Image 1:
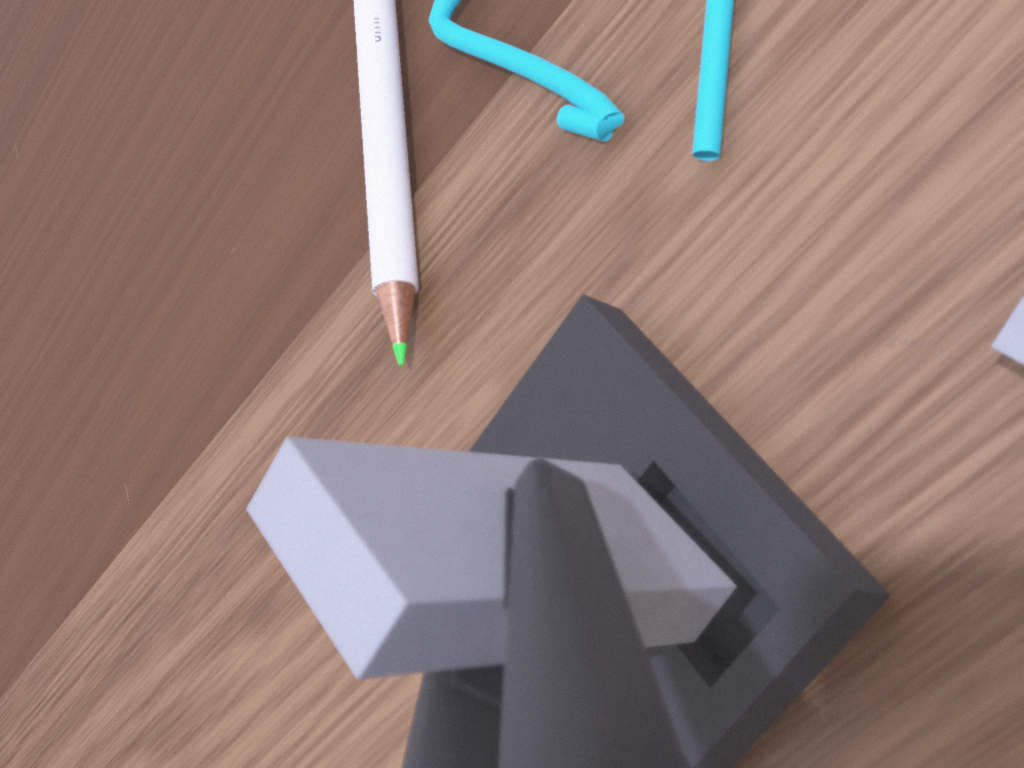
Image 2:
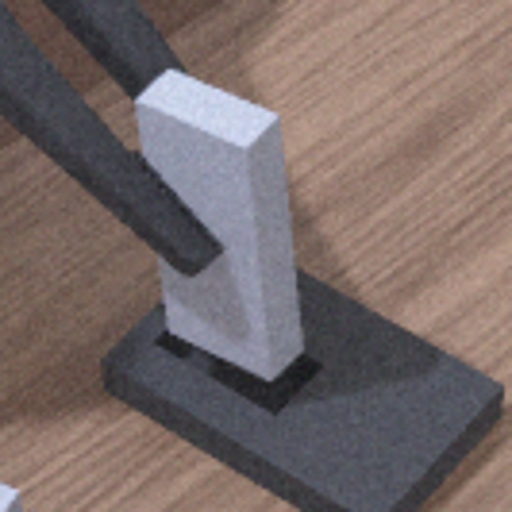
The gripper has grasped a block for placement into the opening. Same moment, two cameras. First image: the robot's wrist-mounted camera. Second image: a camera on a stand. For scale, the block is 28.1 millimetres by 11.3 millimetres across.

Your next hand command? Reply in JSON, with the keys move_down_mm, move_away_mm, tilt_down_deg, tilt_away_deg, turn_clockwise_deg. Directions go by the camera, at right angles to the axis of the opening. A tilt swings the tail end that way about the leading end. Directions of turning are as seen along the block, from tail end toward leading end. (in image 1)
{"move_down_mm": 2.4, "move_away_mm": 0.2, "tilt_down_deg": -6, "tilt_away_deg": 3, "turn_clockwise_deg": 2}
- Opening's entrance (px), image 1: [680, 569]
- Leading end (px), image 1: [656, 550]
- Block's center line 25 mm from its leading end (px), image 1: [555, 551]
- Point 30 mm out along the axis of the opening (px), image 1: [558, 550]
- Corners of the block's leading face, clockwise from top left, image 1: [620, 464], [737, 586], [694, 641], [583, 518]
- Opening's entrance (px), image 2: [238, 354]
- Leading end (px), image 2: [235, 341]
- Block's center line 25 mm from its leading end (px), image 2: [225, 258]
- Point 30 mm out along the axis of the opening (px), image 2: [232, 265]
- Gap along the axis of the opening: 7.4 mm
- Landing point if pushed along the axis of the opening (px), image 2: [237, 362]
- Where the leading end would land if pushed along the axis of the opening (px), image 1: [683, 555]

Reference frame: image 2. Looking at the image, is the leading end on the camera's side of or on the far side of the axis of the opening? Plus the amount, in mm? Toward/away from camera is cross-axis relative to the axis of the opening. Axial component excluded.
2.3 mm to the camera's side

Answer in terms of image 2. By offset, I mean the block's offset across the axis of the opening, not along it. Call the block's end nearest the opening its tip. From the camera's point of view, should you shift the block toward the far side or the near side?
The far side
